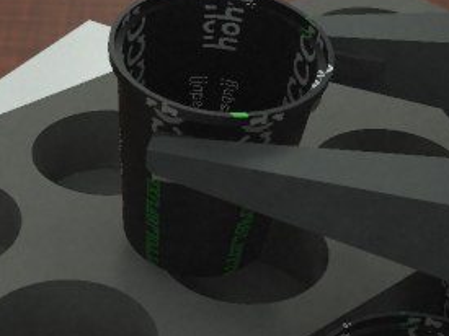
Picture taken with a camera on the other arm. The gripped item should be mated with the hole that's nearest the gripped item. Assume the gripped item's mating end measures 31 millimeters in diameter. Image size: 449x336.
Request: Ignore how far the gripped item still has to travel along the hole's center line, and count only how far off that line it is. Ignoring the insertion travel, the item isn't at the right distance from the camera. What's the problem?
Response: It's too far from the camera.
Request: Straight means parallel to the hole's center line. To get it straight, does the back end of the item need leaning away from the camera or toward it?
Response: Away from the camera
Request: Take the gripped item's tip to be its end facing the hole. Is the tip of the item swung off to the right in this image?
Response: No.
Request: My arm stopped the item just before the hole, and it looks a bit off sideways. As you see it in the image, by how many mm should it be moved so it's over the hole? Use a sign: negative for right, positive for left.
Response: -10.4 mm
